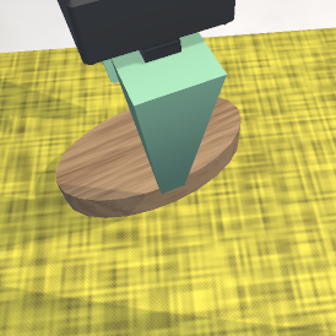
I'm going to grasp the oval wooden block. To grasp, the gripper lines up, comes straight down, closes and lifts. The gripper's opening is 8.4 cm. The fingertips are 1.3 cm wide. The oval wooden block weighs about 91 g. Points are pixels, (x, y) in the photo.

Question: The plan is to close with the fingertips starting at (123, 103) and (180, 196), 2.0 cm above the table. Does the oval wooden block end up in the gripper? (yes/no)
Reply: yes
